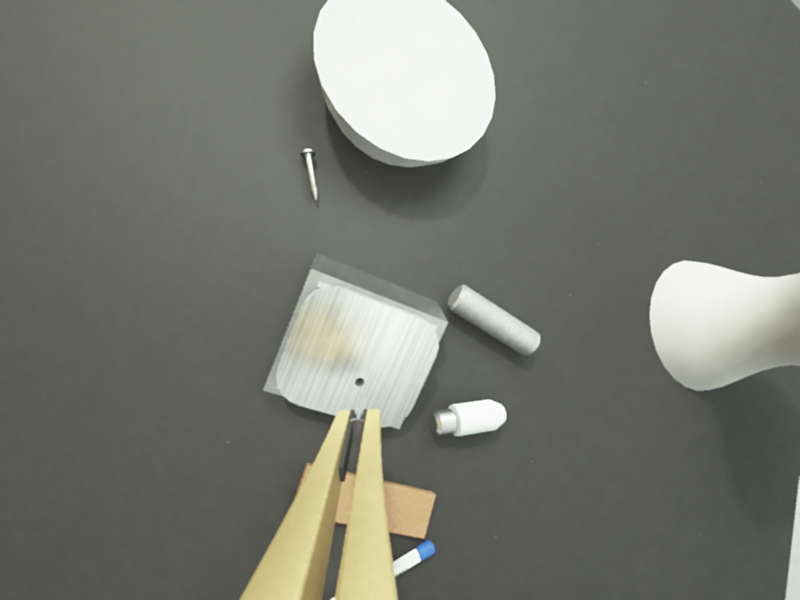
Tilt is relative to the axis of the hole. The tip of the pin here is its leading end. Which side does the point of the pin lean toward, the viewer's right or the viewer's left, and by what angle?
The viewer's right, 13°
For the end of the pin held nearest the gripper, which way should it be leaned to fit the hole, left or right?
right
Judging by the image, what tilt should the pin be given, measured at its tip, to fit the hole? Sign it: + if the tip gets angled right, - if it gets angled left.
-13°
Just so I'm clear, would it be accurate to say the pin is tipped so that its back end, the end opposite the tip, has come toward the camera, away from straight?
No
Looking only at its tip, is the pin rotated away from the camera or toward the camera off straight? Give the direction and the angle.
Toward the camera, 4°
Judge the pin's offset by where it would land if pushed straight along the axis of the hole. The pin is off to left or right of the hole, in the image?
Right
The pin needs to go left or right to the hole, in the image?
Left
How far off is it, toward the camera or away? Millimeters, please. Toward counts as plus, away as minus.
+1.4 mm
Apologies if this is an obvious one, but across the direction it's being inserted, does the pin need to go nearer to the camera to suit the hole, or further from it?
further
